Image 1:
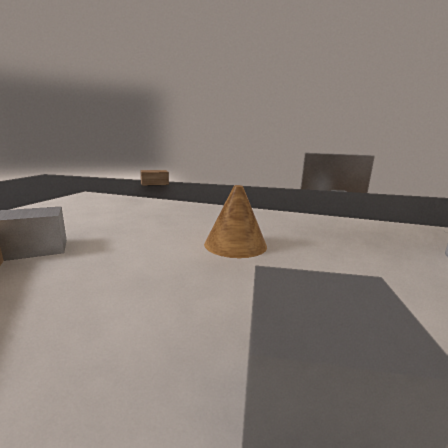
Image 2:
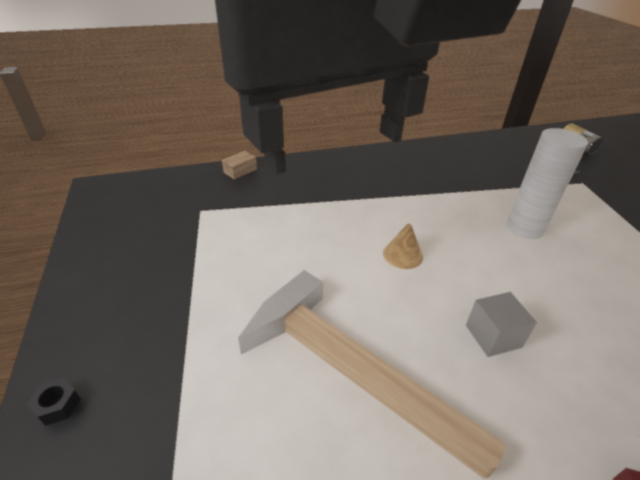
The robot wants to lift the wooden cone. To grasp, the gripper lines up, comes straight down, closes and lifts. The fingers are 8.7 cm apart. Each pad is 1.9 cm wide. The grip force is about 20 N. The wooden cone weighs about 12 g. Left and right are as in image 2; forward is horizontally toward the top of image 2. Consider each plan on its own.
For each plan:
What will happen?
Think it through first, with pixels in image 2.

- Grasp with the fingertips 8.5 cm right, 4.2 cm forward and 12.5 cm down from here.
Open fingertips: (380, 261) and (450, 233)
Their height above the table: 2.4 cm
Way in: clear.
The fingers overlap it by 0.6 cm from their tips.
They meet a corner or a slope.
That's too steep for friction to hold.
Answer: It slips out as the fingers close.

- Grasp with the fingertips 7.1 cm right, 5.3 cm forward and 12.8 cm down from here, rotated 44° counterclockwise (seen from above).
Open fingertips: (392, 270) and (405, 216)
Their height above the table: 2.1 cm
Way in: clear.
The fingers overlap it by 1.8 cm from their tips.
Width at the pads: 2.1 cm
Once gripped, the pads press on it about 25° from head-on.
Weight: about 12 g
Center of mass: (404, 247), 0.3 cm horizontally from the middle of where it's gripped
The pads can hold that.
Answer: It's held firmly, and lifts cleanly.

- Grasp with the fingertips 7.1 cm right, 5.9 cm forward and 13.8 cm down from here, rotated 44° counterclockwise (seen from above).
Open fingertips: (391, 273) and (403, 220)
Their height above the table: 1.1 cm
Way in: clear.
The fingers overlap it by 2.8 cm from their tips.
Width at the pads: 3.0 cm
Once gripped, the pads press on it about 25° from head-on.
Weight: about 12 g
Center of mass: (404, 247), 0.6 cm horizontally from the middle of where it's gripped
The pads can hold that.
Answer: It's held firmly, and lifts cleanly.
